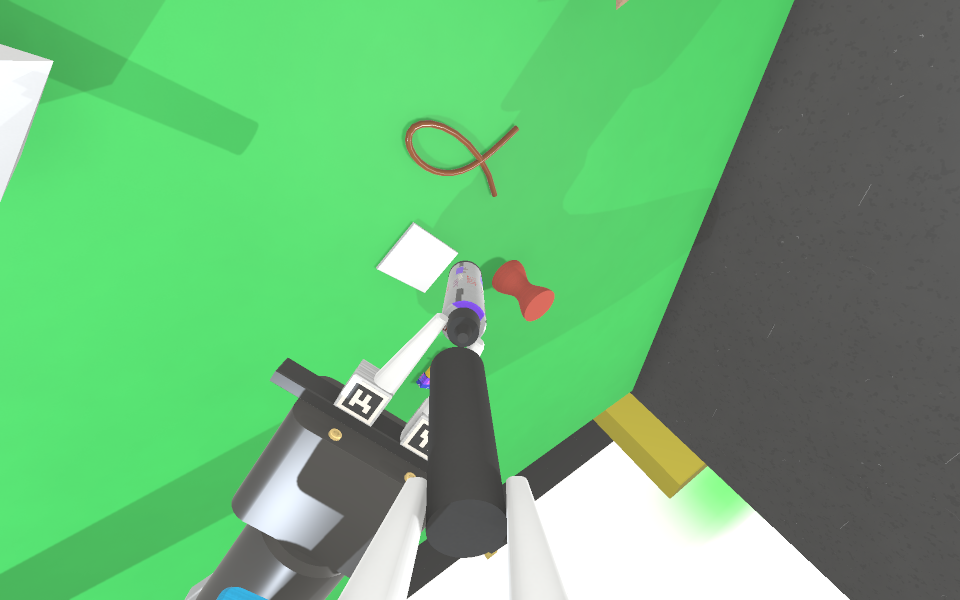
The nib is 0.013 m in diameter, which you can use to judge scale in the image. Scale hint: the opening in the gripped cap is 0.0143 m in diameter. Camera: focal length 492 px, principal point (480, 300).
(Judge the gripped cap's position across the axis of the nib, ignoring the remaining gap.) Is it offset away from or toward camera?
Away

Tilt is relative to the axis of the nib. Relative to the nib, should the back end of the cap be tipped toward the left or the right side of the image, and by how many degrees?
Toward the left side, 4 degrees

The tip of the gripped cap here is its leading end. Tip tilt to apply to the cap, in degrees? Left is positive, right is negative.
-4°

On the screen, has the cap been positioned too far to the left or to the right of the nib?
It has been positioned too far to the left.

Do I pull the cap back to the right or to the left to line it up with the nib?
right

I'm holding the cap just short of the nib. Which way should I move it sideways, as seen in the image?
Right.

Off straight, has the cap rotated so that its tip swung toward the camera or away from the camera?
Toward the camera
